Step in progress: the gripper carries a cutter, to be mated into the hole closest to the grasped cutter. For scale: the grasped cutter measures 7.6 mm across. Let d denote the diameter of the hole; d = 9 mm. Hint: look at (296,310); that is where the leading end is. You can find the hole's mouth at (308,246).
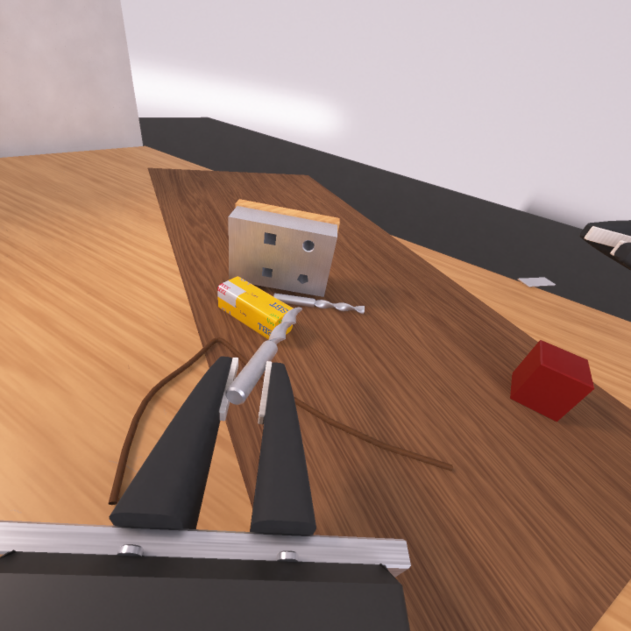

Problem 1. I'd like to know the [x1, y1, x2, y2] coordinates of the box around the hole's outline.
[303, 240, 313, 251]

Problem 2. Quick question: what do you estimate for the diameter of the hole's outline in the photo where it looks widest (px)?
11 px

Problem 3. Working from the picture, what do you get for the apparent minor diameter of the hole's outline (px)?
10 px

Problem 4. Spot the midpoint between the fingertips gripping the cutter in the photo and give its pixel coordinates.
(252,363)

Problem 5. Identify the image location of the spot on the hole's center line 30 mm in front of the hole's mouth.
(305,263)

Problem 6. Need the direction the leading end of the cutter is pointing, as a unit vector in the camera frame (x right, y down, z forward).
[0.21, -0.39, 0.90]

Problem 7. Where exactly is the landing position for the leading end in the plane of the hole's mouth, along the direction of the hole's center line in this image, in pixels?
(308,245)

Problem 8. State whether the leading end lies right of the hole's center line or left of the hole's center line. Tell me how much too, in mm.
0.0 mm

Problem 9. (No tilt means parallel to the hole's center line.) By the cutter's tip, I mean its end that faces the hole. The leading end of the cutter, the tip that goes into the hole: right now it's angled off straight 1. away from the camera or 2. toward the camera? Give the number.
1

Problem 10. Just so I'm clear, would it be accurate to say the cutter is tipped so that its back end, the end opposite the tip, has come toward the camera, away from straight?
Yes

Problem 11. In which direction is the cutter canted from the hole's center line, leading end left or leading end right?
right
